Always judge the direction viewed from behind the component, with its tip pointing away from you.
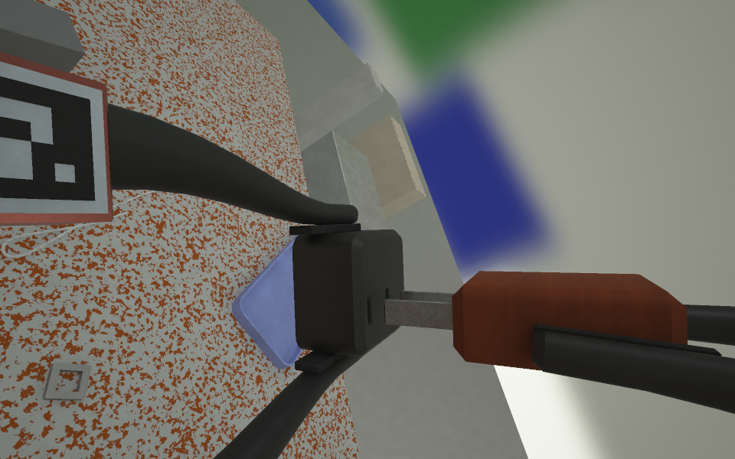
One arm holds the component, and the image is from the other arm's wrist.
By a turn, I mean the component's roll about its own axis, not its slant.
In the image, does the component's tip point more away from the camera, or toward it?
away
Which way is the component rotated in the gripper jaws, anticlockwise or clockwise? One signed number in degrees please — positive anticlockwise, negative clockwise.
0
